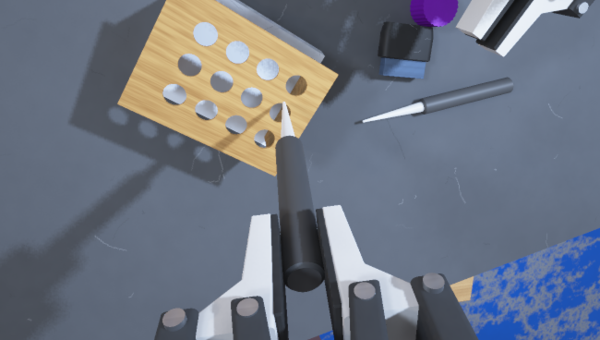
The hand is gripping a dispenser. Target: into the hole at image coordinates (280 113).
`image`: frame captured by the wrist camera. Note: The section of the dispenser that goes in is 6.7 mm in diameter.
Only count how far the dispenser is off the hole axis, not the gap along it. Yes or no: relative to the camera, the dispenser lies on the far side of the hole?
No
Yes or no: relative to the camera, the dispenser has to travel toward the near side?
No
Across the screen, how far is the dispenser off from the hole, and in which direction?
3 mm to the right
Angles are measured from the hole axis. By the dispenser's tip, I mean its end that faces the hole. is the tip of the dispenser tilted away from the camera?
no
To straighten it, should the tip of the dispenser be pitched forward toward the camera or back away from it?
The tip should be pitched back away from the camera.
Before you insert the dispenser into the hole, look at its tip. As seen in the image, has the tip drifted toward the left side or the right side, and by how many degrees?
The right side, 6 degrees
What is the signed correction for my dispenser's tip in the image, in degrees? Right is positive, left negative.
-6°
